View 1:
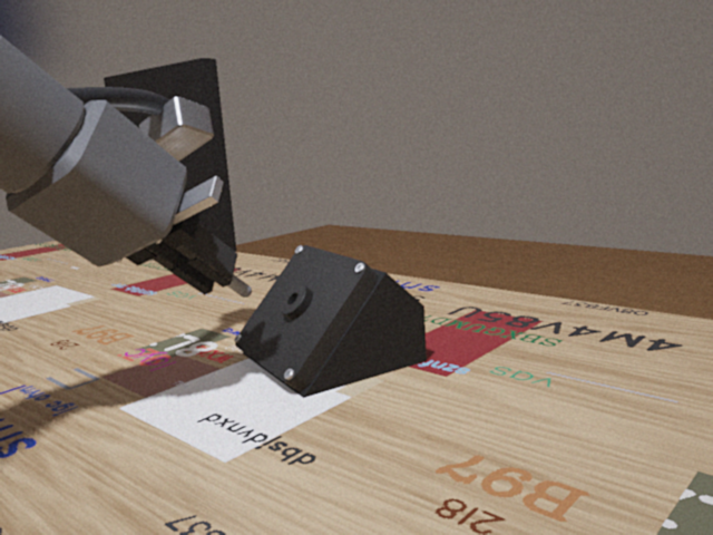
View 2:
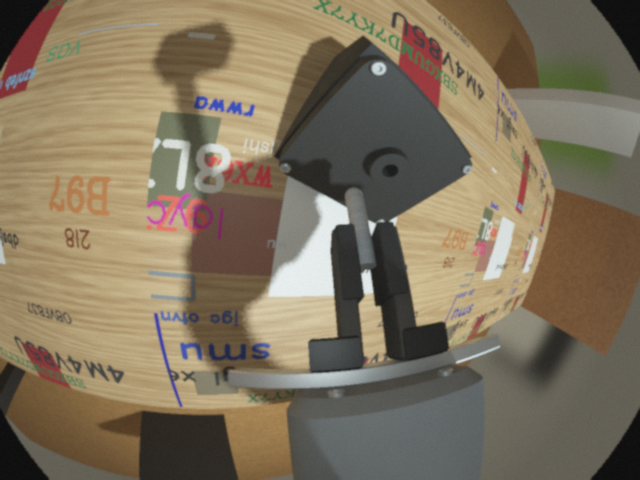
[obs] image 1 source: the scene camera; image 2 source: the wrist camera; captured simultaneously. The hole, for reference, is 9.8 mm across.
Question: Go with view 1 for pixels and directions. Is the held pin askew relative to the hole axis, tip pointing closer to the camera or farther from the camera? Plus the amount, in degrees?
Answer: 8° farther

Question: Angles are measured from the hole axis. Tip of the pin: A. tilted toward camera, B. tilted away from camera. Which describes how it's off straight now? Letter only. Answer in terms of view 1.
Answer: B

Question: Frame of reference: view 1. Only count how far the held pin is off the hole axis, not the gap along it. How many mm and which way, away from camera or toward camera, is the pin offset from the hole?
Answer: 18 mm away from the camera.

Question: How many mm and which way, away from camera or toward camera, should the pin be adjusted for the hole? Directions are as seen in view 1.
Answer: 18 mm toward the camera.
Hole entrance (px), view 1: [292, 298]
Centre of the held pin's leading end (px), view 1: [249, 294]
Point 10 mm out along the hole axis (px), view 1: [281, 290]
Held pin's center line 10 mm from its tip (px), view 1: [239, 286]
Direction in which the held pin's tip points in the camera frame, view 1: [0.58, 0.51, 0.63]
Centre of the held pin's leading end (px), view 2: [352, 189]
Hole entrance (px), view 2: [390, 170]
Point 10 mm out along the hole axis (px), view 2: [393, 183]
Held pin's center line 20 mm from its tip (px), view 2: [359, 224]
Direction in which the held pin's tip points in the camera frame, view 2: [-0.06, -0.89, 0.45]
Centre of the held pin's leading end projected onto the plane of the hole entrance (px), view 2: [351, 166]
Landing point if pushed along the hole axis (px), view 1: [269, 308]

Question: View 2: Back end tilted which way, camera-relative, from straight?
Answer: Away from the camera.

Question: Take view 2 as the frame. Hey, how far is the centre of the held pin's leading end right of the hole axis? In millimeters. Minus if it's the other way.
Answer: -21

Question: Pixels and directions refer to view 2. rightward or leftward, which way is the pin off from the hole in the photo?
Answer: leftward
